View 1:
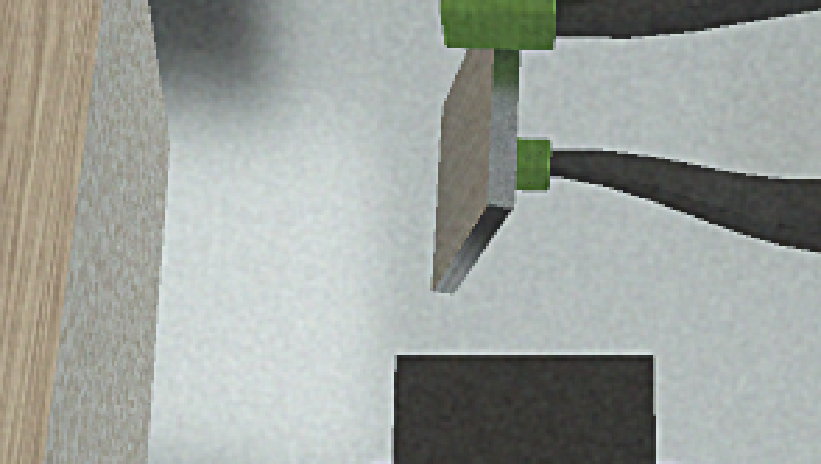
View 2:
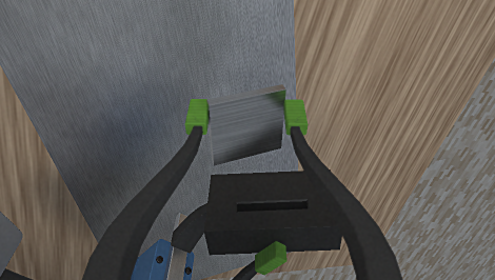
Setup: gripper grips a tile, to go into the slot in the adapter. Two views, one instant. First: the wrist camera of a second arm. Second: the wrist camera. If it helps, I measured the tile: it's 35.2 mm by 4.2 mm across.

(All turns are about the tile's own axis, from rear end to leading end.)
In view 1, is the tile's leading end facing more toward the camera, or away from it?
toward
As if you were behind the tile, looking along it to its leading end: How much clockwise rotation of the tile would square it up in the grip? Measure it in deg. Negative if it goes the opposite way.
19
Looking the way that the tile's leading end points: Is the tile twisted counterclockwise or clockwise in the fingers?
counterclockwise
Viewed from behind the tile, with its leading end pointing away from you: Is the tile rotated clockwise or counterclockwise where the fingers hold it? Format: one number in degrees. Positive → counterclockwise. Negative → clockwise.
19
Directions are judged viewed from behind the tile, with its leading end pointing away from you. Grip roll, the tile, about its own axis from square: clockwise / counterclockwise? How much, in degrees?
counterclockwise, 19 degrees
